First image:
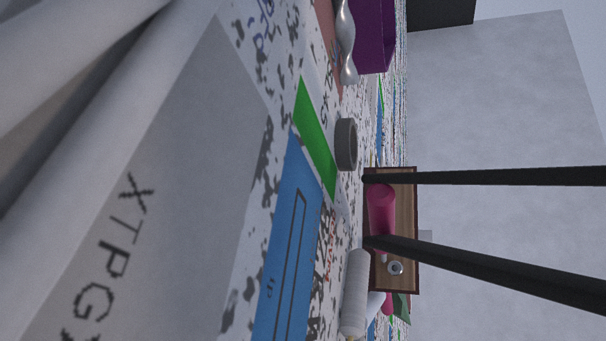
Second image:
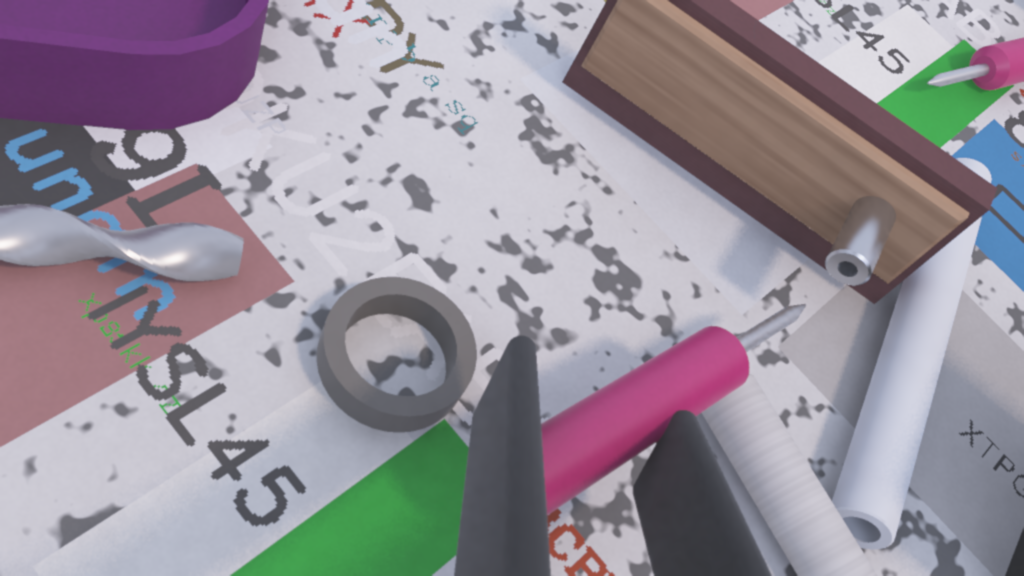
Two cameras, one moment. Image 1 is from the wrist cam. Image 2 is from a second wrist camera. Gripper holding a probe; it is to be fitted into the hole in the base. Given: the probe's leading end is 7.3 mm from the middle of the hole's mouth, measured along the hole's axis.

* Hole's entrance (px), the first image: [394, 268]
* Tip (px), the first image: [383, 262]
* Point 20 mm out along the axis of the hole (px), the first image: [392, 268]
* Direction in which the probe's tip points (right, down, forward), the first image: [0.19, 0.59, 0.79]
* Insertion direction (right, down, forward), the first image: [0.30, 0.25, 0.92]
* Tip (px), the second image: [805, 304]
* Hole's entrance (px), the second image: [847, 269]
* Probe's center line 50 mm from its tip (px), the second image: [590, 439]
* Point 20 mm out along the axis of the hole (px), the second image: [807, 353]
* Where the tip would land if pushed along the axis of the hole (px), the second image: [819, 276]
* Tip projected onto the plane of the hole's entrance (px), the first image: [385, 263]

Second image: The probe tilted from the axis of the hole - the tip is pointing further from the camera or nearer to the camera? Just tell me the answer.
Further

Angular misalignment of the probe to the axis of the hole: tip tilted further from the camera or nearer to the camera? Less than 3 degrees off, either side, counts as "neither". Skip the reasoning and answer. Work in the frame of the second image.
Further

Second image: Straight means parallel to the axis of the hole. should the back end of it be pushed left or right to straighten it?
right

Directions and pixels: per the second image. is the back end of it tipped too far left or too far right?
left

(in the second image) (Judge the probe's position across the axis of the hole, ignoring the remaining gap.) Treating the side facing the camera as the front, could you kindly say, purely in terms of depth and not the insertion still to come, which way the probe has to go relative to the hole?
Toward the front

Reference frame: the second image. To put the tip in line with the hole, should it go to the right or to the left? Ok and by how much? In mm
Right, 3 mm

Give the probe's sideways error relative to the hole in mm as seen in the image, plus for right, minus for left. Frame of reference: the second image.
-3 mm

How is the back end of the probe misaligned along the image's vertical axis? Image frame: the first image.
Tilted up
